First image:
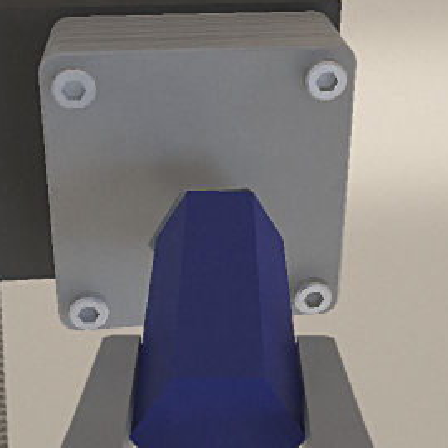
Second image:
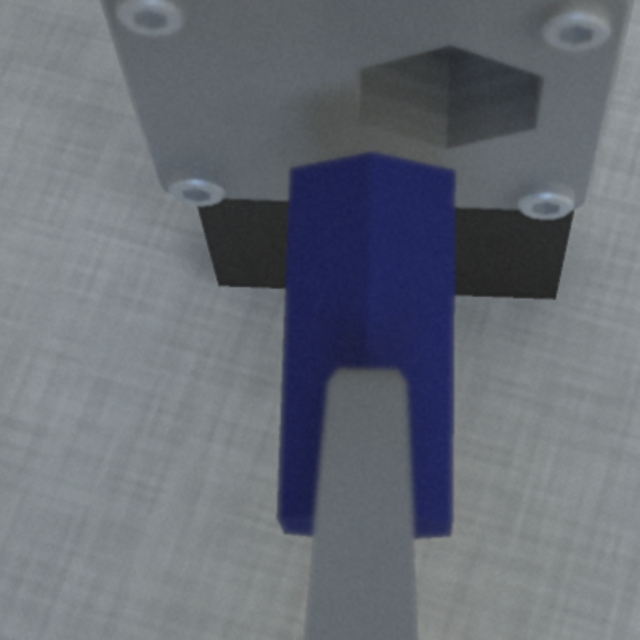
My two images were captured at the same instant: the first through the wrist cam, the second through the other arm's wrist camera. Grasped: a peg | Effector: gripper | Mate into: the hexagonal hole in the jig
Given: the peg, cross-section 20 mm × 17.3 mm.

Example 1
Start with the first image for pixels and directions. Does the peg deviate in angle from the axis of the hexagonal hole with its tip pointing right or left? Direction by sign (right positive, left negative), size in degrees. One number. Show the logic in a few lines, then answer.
Tip at [219, 238]
30 mm back along its center line: [218, 389]
If it were straight, that would be at [244, 382]
The difference has a component of 26.7 px left
At about 8.35 px/mm, that's 26.7 / 8.35 = 3.2 mm
Its back end leans asin(3.2 / 30) = 6° that way, so its tip points right
So: 6

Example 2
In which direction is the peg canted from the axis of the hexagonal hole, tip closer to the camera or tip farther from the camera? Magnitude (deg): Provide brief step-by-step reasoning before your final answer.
If it were straight, the peg would be seen about 35° from end-on
It's seen about 36° from end-on
Its back end leans 36 - 35 = 1° farther from the camera, so its tip points closer to the camera
So: 1° closer

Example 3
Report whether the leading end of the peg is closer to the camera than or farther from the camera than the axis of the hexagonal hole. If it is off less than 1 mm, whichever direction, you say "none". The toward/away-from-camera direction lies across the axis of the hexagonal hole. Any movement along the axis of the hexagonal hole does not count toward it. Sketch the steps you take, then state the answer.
The first image: tip at [219, 238], hexagonal hole at [214, 240]
The second image: tip at [373, 185], hexagonal hole at [448, 100]
Let g be the gap along the axis, d the offset away from the first image's camera, and s the offset to the right in the first image
s ≈ 0.9 mm
In the first image it looks -0.2 mm out along the axis: 0.57 g + 0.82 d = -0.2
In the second image it looks 9.4 mm out along the axis: 0.87 g - 0.07 d - 0.48 s = 9.4
Solving: g = 10.7 mm, d = -7.7 mm
So: Closer
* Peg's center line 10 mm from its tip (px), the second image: [371, 274]
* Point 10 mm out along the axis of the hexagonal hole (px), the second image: [445, 181]
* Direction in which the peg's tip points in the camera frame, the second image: [0.02, -0.96, 0.29]
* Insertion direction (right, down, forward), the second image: [0.05, -0.92, 0.38]
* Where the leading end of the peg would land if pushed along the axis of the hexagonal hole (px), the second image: [378, 98]
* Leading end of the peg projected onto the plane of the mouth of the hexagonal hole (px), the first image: [213, 202]

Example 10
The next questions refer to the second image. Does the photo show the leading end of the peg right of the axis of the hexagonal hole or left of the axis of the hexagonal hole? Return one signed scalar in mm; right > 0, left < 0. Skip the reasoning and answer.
-7.7

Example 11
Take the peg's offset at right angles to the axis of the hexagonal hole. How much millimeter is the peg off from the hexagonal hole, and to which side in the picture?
7.7 mm to the left
